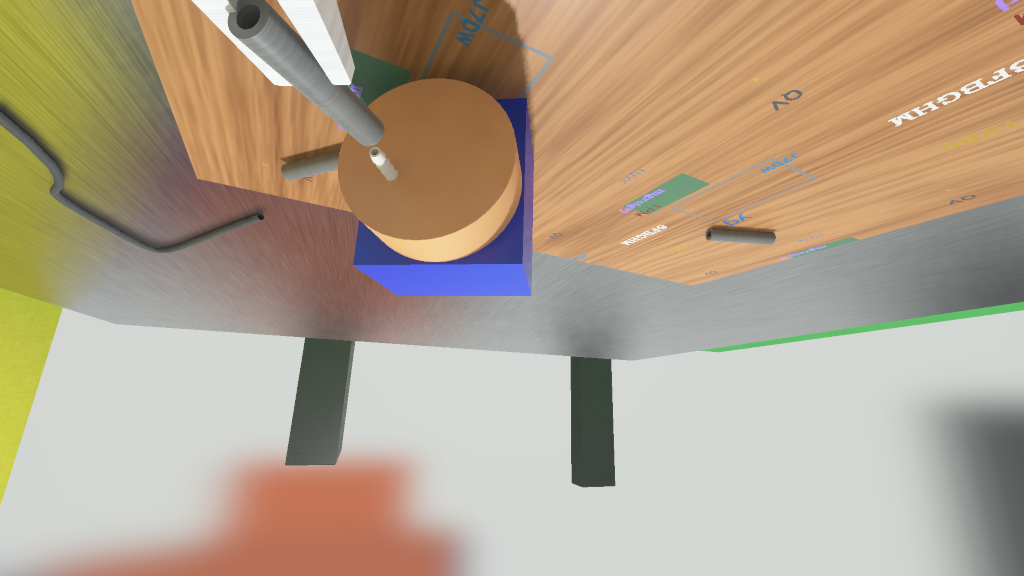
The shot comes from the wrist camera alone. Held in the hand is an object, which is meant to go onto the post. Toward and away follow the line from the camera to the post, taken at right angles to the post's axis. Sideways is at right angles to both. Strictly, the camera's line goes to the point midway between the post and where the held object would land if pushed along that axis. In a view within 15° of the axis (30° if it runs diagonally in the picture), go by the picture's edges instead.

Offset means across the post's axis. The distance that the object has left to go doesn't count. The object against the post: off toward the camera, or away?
toward the camera
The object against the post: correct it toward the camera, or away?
away
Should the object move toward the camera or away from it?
away
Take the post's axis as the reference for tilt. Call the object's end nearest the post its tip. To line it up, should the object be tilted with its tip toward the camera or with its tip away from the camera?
Tilt it 5° with its tip toward the camera.
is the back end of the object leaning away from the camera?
no
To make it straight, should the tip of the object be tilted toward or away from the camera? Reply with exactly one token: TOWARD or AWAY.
TOWARD
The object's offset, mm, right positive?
2.4 mm
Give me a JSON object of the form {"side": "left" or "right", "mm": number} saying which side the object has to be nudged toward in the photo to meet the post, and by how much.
{"side": "left", "mm": 2.4}
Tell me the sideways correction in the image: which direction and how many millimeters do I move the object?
Left, 2.4 mm
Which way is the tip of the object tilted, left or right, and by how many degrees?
Right, 8 degrees
